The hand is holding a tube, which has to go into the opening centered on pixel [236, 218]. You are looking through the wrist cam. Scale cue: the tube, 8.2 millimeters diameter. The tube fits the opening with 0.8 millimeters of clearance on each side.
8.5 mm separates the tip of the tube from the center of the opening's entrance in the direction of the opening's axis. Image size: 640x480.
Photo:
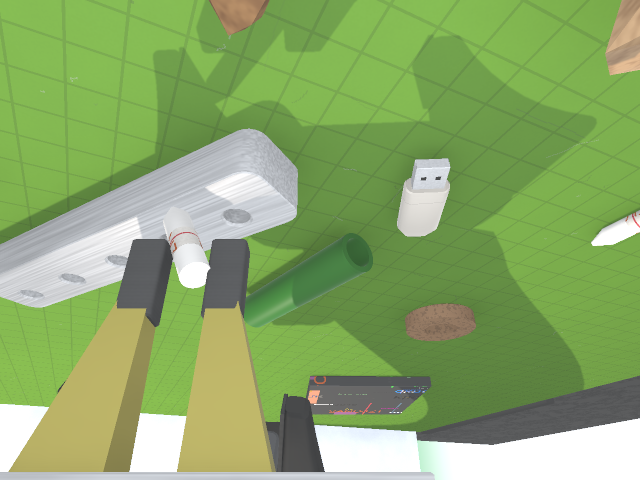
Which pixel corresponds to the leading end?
[173, 209]
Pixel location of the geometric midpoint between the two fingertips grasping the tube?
[192, 246]
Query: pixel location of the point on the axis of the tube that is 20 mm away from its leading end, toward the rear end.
[184, 242]
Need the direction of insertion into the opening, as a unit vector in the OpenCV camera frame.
[-0.01, -0.85, 0.53]
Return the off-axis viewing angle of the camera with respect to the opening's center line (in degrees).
56
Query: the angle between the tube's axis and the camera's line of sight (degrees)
29
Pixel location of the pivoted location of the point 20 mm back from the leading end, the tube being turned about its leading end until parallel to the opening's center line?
[162, 265]
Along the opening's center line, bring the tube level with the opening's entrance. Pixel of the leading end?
[177, 188]
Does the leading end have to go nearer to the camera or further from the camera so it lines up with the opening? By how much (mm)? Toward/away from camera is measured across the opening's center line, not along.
12.0 mm further
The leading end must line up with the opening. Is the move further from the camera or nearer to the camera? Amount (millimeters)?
12.0 mm further
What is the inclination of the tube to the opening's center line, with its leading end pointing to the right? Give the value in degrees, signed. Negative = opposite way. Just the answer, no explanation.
-16
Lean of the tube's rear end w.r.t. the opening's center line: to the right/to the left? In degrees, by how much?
16° right
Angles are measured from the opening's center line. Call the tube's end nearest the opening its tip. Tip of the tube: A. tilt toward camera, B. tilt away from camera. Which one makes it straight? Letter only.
A
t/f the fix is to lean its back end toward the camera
false
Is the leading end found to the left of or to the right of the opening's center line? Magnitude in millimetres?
20.7 mm left
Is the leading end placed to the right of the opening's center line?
no
